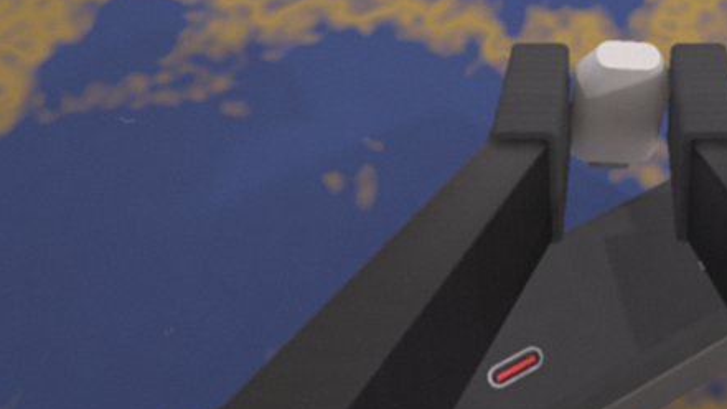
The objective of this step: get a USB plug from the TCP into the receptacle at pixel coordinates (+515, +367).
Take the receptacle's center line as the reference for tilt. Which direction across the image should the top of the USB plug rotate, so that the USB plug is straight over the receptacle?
Left
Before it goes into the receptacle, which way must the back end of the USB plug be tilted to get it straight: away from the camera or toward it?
The back end must be tilted 2° toward the camera.
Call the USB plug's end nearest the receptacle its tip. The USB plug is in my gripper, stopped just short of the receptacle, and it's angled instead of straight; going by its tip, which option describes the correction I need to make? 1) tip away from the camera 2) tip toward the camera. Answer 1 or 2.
1
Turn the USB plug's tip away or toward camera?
away
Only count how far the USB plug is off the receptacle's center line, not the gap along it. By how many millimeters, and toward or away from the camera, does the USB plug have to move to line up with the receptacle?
31 mm toward the camera.
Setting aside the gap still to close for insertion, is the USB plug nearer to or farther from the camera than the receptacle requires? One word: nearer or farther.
farther
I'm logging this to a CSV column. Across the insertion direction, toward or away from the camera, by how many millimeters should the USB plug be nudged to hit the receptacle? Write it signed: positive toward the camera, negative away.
31
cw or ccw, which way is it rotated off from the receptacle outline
cw
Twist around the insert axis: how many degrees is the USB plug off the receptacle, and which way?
29°, clockwise
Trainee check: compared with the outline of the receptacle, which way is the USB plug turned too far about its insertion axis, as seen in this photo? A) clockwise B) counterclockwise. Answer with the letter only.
A
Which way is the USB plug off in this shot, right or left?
It's off to the right.
